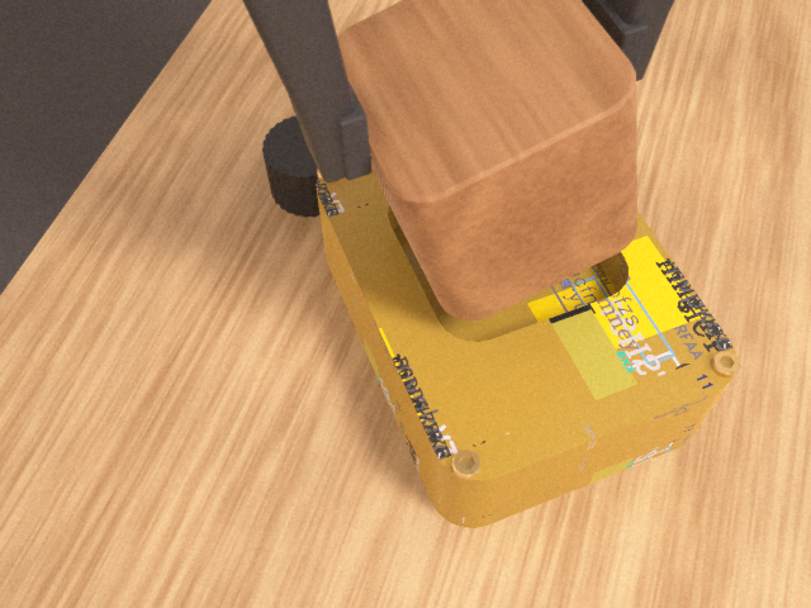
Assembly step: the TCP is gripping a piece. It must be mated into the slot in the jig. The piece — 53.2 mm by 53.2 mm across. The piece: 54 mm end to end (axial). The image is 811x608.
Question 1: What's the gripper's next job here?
Swing the piece's tail end 12 deg right and 8 deg away from the camera, pivoting on its leading end. Move the piece 1 mm right and 2 mm away from the camera. Then slide it straight in.

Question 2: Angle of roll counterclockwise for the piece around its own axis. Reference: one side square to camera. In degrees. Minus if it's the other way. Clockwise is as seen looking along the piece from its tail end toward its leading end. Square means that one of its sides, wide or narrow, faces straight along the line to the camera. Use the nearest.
14
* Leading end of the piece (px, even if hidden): [506, 208]
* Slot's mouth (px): [505, 239]
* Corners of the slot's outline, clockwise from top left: [377, 198], [548, 144], [643, 284], [454, 352]
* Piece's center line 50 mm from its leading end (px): [473, 77]
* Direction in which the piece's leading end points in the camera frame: [0.24, 0.44, 0.86]

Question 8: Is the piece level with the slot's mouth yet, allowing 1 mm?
No
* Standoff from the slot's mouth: 16 mm
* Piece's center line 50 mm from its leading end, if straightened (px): [528, 56]
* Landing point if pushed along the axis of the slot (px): [500, 245]
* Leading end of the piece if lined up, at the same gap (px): [511, 202]
